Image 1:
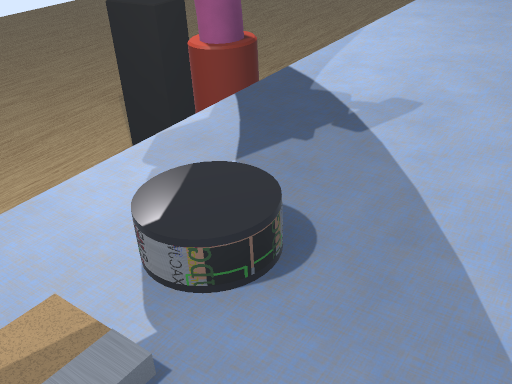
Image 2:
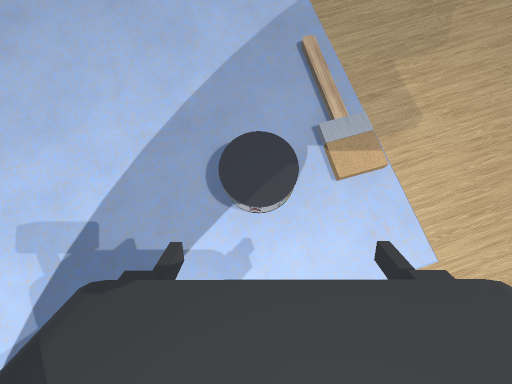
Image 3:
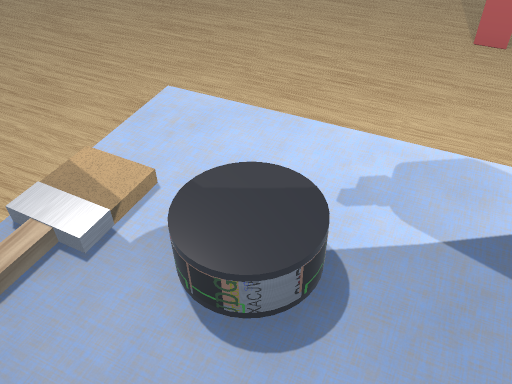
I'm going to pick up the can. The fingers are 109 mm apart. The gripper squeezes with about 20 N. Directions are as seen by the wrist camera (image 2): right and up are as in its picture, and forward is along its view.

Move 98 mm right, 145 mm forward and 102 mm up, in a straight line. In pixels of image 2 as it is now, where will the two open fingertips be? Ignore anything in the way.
[306, 130] and [404, 129]

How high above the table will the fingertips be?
29 mm

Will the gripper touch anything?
No.

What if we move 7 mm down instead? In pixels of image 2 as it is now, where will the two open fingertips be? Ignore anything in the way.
[183, 262] and [375, 261]

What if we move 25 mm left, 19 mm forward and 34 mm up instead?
[152, 191] and [322, 190]

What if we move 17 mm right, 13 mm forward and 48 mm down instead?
[215, 324] and [393, 324]

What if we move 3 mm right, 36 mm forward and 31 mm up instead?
[201, 196] and [357, 194]
